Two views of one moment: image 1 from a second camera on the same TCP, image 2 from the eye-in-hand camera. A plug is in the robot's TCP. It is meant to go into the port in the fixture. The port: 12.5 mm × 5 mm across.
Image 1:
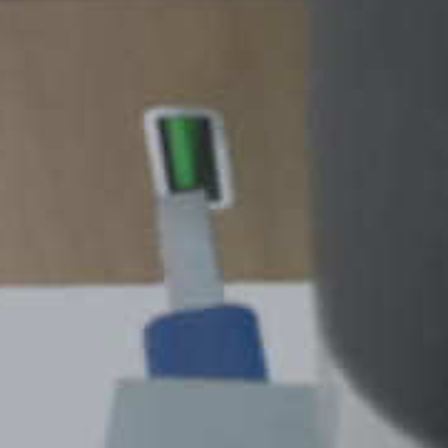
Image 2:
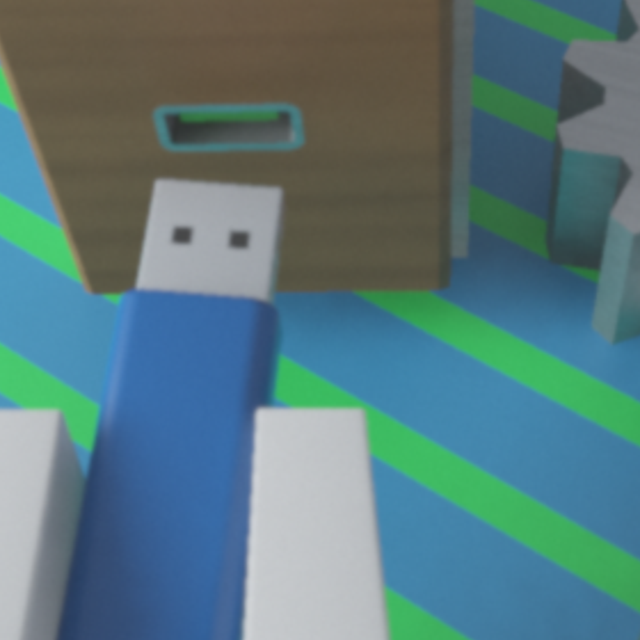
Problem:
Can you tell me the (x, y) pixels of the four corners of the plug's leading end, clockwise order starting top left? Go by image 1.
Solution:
(153, 195), (206, 187), (212, 261), (163, 268)
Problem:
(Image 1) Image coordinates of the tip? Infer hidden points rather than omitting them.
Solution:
(184, 229)
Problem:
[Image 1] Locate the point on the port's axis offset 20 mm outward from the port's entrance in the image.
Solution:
(173, 343)
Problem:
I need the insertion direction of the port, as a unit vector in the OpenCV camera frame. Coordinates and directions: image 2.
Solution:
[0.02, -0.77, 0.63]
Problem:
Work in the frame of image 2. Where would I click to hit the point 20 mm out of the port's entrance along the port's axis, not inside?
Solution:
(212, 299)
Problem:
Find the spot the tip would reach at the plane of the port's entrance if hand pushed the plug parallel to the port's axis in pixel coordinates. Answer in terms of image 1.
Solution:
(190, 161)
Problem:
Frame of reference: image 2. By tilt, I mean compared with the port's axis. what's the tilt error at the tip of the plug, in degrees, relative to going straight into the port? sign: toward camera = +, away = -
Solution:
+12°
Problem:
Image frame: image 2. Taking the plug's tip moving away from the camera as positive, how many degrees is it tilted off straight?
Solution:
-12°
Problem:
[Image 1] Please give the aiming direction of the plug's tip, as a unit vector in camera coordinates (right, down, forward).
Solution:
[-0.22, -0.80, 0.56]
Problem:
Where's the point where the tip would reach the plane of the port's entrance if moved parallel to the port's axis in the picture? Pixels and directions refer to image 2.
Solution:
(228, 128)
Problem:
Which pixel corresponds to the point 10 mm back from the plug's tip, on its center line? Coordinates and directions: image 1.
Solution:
(199, 327)
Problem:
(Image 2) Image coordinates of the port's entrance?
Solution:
(229, 127)
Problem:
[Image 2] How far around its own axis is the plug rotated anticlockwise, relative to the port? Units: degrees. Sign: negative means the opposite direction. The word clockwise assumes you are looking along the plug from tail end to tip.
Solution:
-2
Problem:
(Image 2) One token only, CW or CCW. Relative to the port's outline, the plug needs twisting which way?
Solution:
CCW
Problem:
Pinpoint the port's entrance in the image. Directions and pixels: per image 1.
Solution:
(189, 160)
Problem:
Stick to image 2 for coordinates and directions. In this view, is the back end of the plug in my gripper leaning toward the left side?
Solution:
Yes
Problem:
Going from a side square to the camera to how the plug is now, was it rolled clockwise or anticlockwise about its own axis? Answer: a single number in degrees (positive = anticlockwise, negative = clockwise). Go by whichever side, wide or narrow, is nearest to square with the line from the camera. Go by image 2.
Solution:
10
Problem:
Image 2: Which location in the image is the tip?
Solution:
(222, 192)
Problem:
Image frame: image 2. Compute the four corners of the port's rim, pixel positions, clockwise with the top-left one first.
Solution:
(162, 112), (290, 110), (294, 142), (170, 144)
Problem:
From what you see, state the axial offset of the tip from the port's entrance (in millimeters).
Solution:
8.0
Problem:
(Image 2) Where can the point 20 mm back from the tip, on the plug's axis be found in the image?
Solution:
(190, 395)
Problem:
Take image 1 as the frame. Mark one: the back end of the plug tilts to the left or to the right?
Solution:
right
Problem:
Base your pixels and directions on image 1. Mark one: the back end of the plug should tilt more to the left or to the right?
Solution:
left
